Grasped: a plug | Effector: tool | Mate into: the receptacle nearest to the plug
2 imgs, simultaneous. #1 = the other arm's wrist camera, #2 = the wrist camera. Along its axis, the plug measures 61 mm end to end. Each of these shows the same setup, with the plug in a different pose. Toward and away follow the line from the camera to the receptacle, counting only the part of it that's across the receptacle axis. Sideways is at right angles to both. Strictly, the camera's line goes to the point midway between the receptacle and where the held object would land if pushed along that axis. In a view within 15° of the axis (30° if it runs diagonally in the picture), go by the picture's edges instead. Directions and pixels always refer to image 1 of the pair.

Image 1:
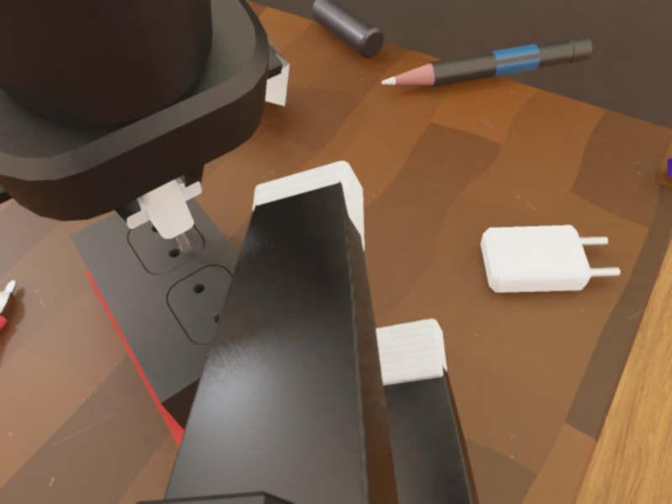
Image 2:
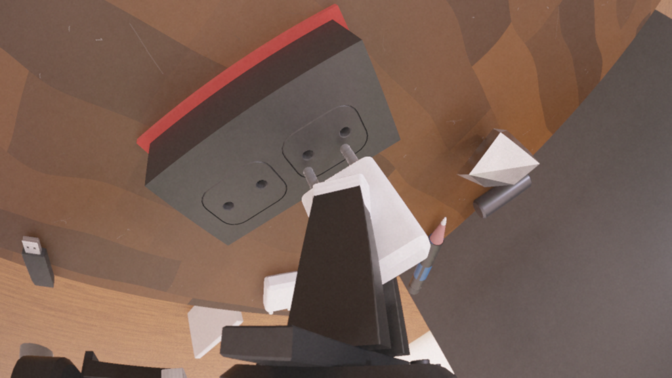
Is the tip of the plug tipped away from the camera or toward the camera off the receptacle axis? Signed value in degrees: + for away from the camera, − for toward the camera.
0
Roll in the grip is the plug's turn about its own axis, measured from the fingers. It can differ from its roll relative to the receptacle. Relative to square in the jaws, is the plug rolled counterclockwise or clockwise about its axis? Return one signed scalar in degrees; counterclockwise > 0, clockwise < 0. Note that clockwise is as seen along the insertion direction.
0
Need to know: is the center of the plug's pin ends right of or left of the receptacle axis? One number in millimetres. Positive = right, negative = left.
5.3
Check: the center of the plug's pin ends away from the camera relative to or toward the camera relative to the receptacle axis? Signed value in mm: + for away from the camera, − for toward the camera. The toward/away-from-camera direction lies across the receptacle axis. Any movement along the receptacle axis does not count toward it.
-3.3
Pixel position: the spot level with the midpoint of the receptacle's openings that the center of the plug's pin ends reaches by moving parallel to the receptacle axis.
(178, 239)
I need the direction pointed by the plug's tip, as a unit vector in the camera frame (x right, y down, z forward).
[0.06, 0.60, 0.79]
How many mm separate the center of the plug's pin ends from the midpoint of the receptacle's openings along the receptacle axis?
2.5 mm

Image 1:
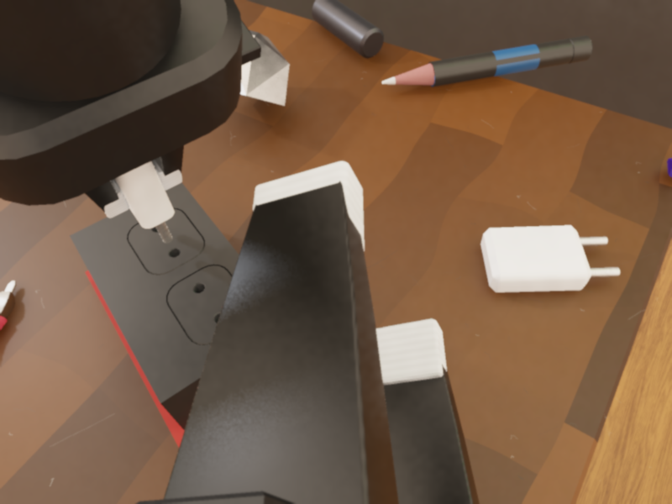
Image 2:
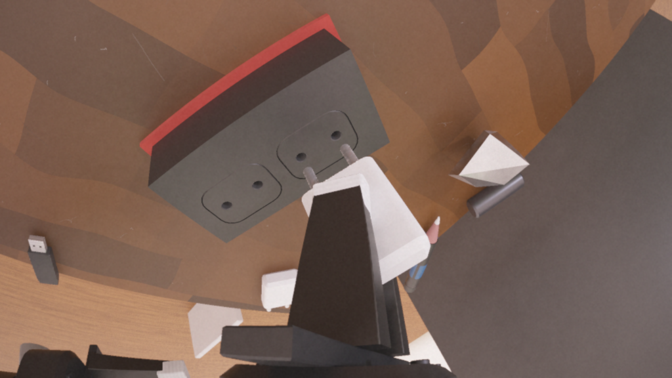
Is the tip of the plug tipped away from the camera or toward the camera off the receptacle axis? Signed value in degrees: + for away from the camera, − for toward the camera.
0
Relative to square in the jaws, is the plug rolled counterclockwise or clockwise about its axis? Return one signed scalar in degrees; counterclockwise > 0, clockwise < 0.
0
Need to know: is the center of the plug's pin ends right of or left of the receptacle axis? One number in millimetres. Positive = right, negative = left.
0.0
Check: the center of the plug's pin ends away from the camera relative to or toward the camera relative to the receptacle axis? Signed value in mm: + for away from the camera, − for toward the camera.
0.0
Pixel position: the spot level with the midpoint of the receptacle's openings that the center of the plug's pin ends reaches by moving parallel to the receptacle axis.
(165, 239)
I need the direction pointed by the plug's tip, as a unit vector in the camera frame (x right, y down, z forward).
[0.05, 0.60, 0.80]
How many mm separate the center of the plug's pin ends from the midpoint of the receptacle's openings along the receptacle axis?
9.2 mm
